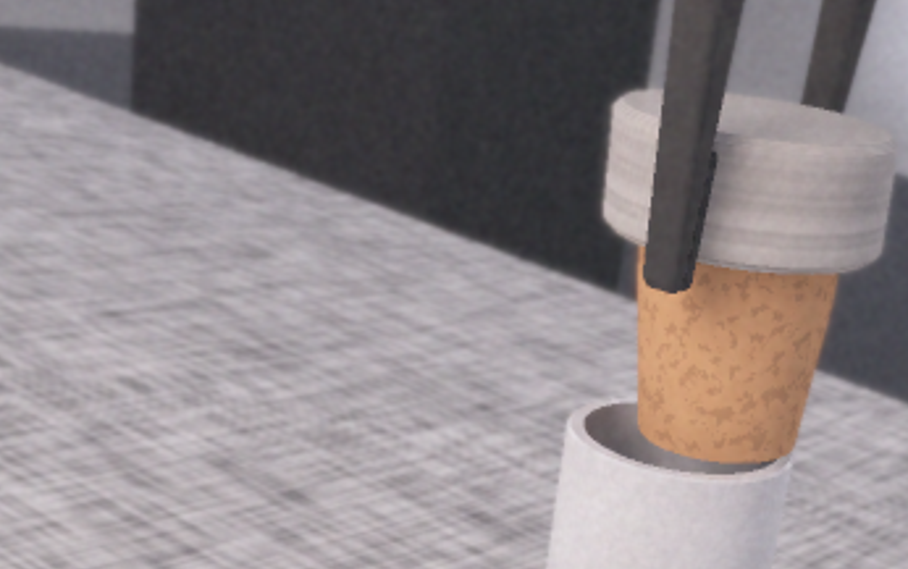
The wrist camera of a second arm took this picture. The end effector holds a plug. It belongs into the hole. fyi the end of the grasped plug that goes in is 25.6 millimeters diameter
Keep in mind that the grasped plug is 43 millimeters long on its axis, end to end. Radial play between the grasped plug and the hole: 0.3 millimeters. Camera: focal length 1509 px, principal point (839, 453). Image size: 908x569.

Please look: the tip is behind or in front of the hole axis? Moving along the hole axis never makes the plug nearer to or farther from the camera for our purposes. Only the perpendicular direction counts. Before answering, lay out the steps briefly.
Tip at (717, 433), hole at (681, 436)
Gap along the axis ≈ 0.7 mm
Pushed straight in, it lands at (716, 437)
Its miss has a component of 4.6 px away from the viewer
Scale that way ≈ 2.48 px/mm
Offset = 4.6 / 2.48 = 1.9 mm
So: Behind

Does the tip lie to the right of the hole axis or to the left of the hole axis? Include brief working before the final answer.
Tip at (717, 433), hole at (681, 436)
Gap along the axis ≈ 0.7 mm
Pushed straight in, it lands at (716, 437)
Its miss has a component of 34.2 px to the right
Scale that way ≈ 7.49 px/mm
Offset = 34.2 / 7.49 = 4.6 mm
So: Right

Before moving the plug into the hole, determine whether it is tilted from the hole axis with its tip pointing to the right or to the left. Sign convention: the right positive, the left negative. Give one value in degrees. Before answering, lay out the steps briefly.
Tip at (717, 433)
30 mm back along its center line: (745, 214)
If it were straight, that would be at (755, 215)
The difference has a component of 10.2 px to the left
At about 7.84 px/mm, that's 10.2 / 7.84 = 1.3 mm
Its rear end leans asin(1.3 / 30) = 2° that way, so its tip points to the right
So: 2

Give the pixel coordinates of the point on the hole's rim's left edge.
(584, 419)

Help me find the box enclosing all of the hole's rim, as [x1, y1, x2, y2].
[583, 401, 778, 474]

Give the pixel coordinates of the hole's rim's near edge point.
(674, 470)

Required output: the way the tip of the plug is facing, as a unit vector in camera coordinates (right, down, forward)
[-0.15, 0.93, 0.35]

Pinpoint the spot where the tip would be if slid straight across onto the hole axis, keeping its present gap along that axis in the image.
(682, 431)
